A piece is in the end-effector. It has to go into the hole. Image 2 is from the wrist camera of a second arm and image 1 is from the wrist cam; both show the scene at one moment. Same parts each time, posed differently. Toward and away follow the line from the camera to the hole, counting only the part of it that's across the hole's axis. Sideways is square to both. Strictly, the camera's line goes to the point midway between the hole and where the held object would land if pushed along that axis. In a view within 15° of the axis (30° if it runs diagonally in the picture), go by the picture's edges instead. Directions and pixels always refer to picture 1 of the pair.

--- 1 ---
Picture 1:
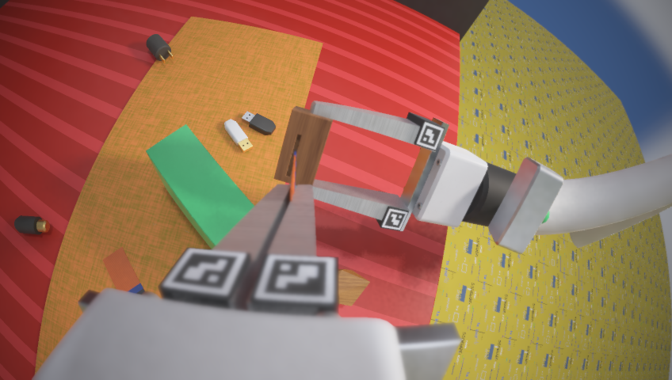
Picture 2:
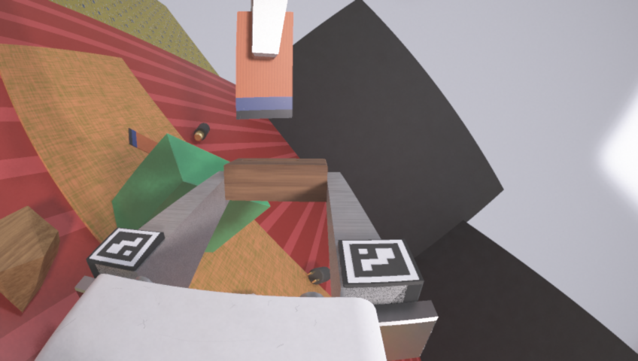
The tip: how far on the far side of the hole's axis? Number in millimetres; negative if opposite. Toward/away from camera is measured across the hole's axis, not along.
1.2

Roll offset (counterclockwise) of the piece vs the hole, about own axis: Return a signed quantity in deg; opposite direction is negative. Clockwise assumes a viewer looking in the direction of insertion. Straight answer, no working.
13

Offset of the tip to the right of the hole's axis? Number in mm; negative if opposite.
4.6
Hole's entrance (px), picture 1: (293, 156)
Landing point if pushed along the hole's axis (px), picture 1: (299, 161)
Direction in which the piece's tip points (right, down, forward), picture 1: [-0.09, -0.42, 0.90]

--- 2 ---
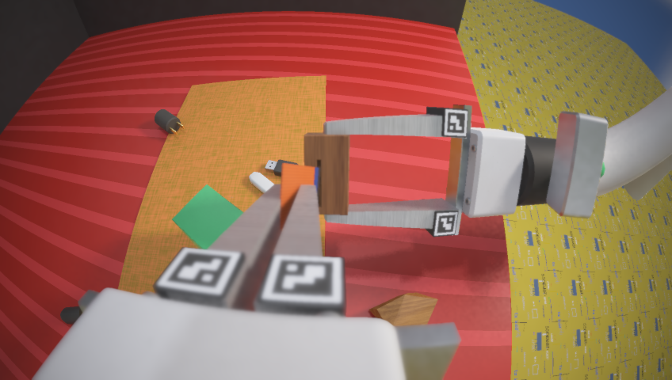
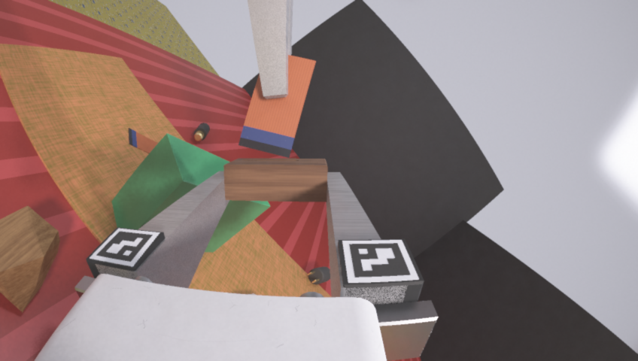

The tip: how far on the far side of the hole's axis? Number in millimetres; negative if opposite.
2.9

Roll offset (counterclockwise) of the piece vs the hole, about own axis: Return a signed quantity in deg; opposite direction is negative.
-2

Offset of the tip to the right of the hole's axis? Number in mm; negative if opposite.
1.3

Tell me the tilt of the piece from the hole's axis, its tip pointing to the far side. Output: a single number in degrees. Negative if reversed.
9
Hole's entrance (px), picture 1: (318, 184)
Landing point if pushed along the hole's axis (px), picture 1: (318, 189)
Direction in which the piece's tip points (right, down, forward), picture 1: [0.22, -0.03, 0.97]

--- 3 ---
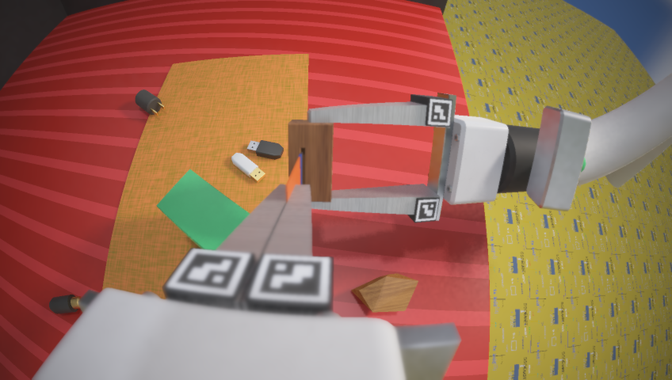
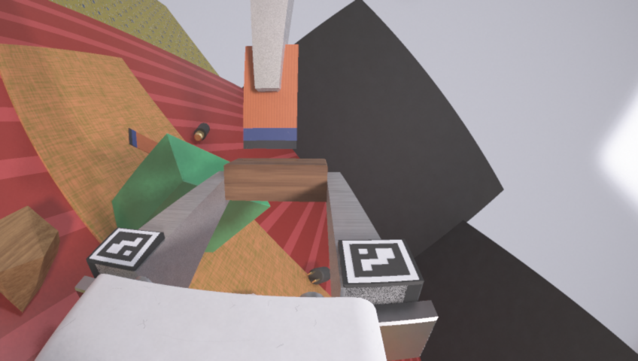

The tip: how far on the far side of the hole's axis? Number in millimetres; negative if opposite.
0.0

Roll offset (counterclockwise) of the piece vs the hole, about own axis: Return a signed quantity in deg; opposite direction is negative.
0

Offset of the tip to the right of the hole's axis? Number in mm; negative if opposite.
0.0

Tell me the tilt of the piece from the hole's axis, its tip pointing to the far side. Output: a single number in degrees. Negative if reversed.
0
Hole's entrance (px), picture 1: (302, 172)
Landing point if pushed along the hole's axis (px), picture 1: (302, 172)
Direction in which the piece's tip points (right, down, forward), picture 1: [0.00, -0.36, 0.93]
